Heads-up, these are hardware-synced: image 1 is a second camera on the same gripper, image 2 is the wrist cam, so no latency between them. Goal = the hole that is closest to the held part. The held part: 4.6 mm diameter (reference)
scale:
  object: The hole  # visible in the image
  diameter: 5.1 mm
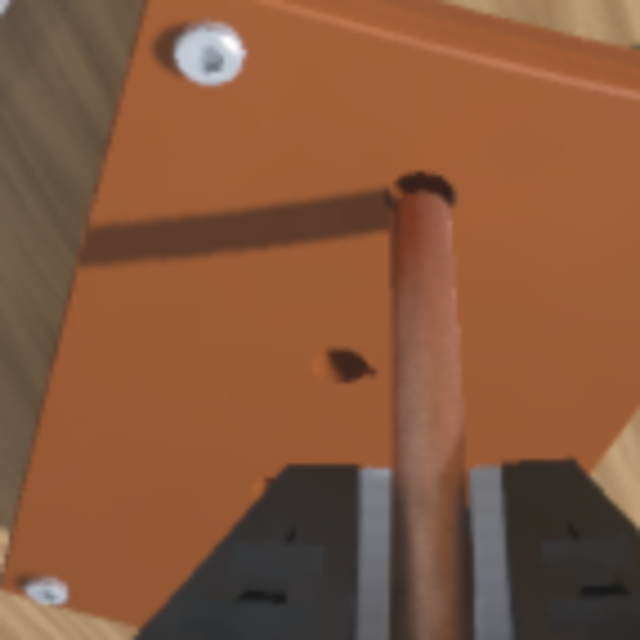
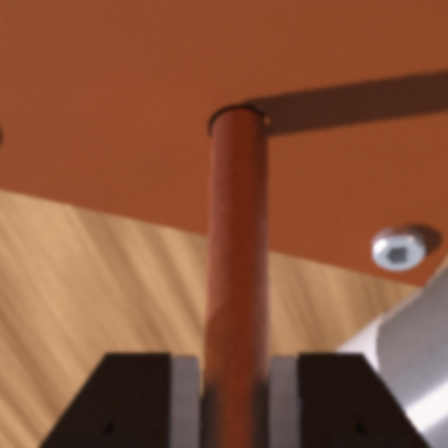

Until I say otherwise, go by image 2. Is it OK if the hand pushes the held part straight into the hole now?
No. Move the held part 0.7 mm to the far side. Then slide it straight in.
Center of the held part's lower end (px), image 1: (420, 213)
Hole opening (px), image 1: (420, 197)
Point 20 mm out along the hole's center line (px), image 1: (422, 395)
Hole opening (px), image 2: (239, 127)
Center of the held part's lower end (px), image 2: (240, 130)
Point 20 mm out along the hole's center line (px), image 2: (240, 313)
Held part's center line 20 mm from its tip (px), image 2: (237, 317)
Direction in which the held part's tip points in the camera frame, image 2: [0.01, -0.81, 0.58]
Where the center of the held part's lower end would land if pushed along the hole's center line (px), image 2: (240, 121)
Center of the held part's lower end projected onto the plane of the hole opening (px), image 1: (420, 204)
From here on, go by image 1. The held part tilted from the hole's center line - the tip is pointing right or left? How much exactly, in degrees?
0.8 deg left
